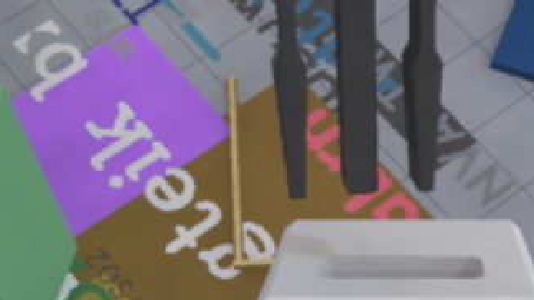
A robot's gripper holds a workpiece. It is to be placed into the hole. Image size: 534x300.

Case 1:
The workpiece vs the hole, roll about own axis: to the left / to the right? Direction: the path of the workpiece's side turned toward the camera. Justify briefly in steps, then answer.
Across its tip, its midline runs from [288, 190] to [428, 182]
Matched to the hole, that would run from [288, 187] to [429, 185]
So it's rolled about 9° to the right
So: Right

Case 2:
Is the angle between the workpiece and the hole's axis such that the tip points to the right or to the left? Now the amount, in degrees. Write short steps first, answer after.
Tip at [359, 186]
10 mm back along its center line: [356, 94]
If it were straight, that would be at [358, 94]
The difference has a component of 1.3 px to the left
At about 9.07 px/mm, that's 1.3 / 9.07 = 0.1 mm
Its rear end leans asin(0.1 / 10) = 1° that way, so its tip points to the right
So: Right, 1°

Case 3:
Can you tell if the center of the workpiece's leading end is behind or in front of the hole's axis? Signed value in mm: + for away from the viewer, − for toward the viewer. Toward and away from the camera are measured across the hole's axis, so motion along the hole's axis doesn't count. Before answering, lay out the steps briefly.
Tip at [359, 186], hole at [401, 266]
Gap along the axis ≈ 9.2 mm
Pushed straight in, it lands at [360, 265]
Its miss has a component of 1.8 px away from the viewer
Scale that way ≈ 2.48 px/mm
Offset = 1.8 / 2.48 = 0.7 mm
So: 0.7

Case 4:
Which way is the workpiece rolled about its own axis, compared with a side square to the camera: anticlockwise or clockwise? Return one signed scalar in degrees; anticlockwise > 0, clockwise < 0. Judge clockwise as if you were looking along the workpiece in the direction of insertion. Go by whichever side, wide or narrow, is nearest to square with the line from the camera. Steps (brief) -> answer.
Across its tip, its midline runs from [288, 190] to [428, 182]
Square to the camera, that would run from [288, 188] to [429, 184]
So it's rolled about 6° anticlockwise
So: 6

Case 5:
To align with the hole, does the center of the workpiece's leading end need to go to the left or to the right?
Right

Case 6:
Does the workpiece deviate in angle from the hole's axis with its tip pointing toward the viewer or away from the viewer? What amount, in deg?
Away, 3°
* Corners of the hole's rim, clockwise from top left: [321, 255], [481, 255], [486, 278], [315, 278]
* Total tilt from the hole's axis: 3°
